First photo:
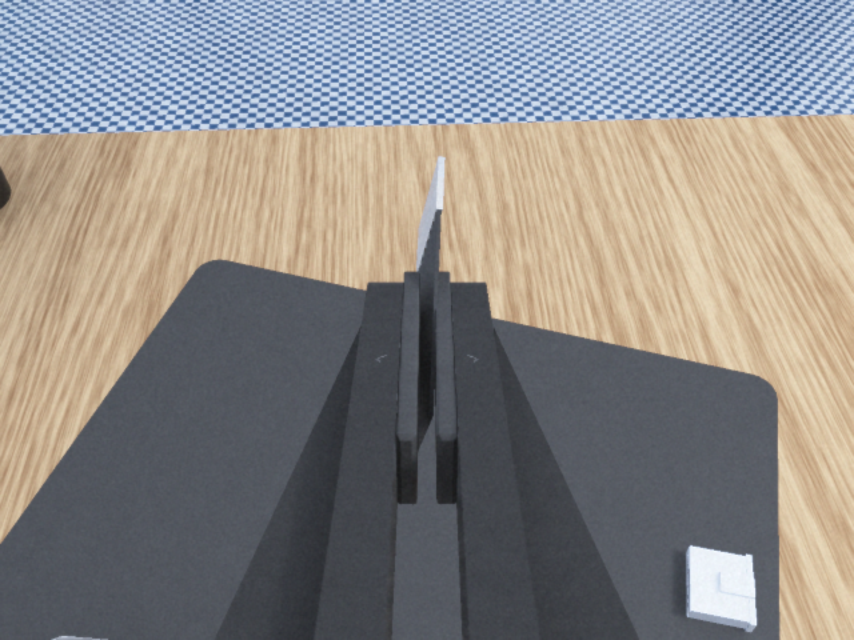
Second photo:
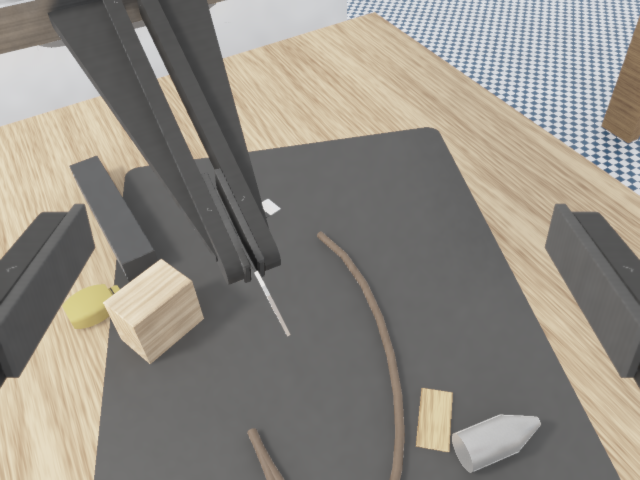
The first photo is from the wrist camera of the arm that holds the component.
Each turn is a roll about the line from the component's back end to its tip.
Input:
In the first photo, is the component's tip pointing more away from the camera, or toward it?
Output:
Away
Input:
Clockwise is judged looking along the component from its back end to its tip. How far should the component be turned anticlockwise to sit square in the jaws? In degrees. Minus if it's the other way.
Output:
11
